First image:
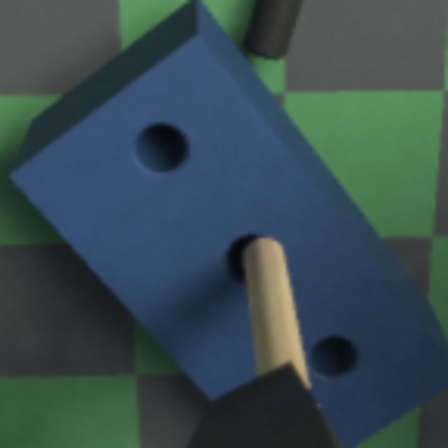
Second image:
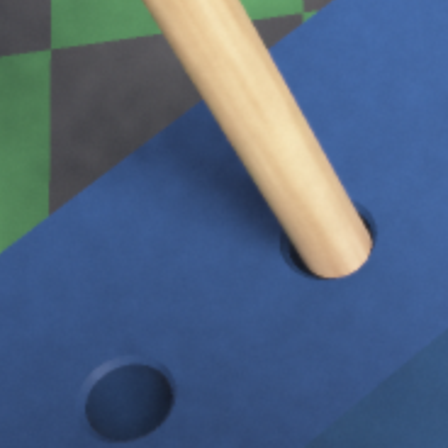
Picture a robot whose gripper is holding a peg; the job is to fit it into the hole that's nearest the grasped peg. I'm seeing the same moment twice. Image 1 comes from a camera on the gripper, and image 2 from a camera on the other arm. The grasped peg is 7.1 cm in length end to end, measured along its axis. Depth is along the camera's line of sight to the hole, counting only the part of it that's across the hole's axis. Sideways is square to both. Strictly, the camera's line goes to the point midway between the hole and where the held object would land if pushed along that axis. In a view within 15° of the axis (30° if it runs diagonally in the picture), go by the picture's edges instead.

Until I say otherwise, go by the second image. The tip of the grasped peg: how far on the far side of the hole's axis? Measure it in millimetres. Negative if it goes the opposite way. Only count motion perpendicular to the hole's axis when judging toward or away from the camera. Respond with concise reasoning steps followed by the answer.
The second image: tip at (339, 253), hole at (328, 237)
The first image: tip at (263, 253), hole at (250, 259)
Let g be the gap along the axis, d the offset away from the second image's camera, and s the offset to the right in the second image
s ≈ 0.2 mm
In the second image it looks -1.4 mm out along the axis: 0.6 g + 0.8 d = -1.4
In the first image it looks 1.8 mm across the axis (right is positive): -0.96 d - 0.26 s = 1.8
Solving: g = 0.2 mm, d = -1.9 mm
Answer: -1.9

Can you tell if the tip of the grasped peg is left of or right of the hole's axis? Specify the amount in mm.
Right, 0.2 mm

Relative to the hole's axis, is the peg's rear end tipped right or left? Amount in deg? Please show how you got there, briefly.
Tip at (339, 253)
20 mm back along its center line: (249, 98)
If it were straight, that would be at (251, 97)
The difference has a component of 2.7 px left
At about 14.71 px/mm, that's 2.7 / 14.71 = 0.2 mm
Its rear end leans asin(0.2 / 20) = 1° that way, so its tip points right
Answer: Left, 1°

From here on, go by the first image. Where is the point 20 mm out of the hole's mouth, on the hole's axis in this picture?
(260, 333)

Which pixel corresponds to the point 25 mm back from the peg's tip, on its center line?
(278, 351)

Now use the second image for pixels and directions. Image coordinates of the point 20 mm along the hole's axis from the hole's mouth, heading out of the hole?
(239, 81)

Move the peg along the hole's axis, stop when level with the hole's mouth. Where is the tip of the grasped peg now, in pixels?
(340, 254)

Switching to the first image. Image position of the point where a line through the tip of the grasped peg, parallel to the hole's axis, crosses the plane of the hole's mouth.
(263, 253)
